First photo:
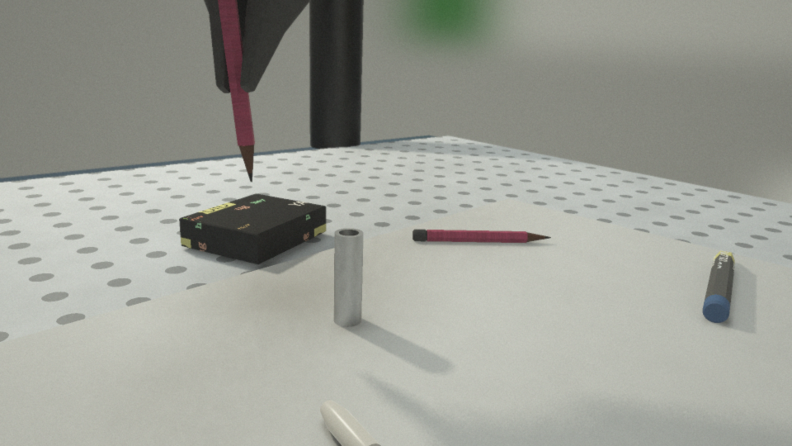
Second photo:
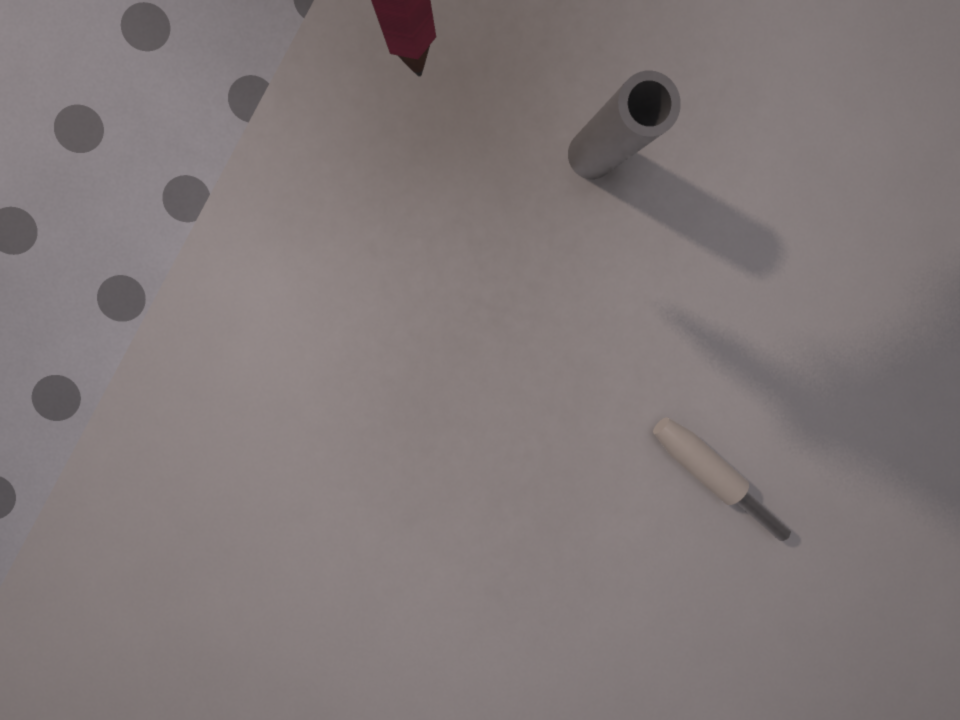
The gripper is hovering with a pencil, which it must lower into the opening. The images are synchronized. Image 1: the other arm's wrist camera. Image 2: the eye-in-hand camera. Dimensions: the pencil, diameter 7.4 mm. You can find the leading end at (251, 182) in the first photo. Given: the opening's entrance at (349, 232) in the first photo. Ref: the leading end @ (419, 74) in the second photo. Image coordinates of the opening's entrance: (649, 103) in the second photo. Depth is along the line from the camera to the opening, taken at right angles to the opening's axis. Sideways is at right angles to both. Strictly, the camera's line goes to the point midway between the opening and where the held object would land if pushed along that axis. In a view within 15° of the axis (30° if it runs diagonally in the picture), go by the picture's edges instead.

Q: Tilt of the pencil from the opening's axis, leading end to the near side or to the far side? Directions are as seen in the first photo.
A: Near side

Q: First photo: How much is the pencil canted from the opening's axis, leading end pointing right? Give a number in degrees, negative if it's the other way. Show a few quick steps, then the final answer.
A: Leading end at (251, 182)
50 mm back along its center line: (234, 57)
If it were straight, that would be at (246, 57)
The difference has a component of 12.5 px left
At about 2.63 px/mm, that's 12.5 / 2.63 = 4.8 mm
Its tail end leans asin(4.8 / 50) = 6° that way, so its leading end points right
So: 6

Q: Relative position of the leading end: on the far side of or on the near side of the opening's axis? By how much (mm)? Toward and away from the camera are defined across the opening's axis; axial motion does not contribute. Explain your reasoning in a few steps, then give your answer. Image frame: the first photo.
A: The first photo: leading end at (251, 182), opening at (349, 232)
The second photo: leading end at (419, 74), opening at (649, 103)
Let g be the gap along the axis, d the offset away from the first photo's camera, and s the offset to the right in the first photo
s ≈ -39.6 mm
In the first photo it looks 20.4 mm out along the axis: 0.95 g + 0.31 d + 0.03 s = 20.4
In the second photo it looks -26.3 mm across the axis (down is positive): -0.96 d + 0.29 s = -26.3
Solving: g = 17.7 mm, d = 15.4 mm
So: Far side, 15.4 mm

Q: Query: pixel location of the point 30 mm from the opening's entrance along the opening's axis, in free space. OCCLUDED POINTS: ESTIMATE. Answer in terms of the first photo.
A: (350, 160)

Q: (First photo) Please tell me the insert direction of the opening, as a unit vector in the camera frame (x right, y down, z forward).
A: [-0.04, 0.95, 0.30]

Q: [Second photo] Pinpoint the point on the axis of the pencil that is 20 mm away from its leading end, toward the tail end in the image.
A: (404, 16)

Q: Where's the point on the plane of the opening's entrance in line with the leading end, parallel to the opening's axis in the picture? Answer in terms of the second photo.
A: (418, 109)

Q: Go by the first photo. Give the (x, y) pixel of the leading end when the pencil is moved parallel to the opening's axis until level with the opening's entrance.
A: (252, 222)

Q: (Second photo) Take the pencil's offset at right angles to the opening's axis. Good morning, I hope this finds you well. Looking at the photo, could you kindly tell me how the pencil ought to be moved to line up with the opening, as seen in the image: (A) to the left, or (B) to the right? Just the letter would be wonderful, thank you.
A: B

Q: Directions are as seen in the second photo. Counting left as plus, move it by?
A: -35.2 mm
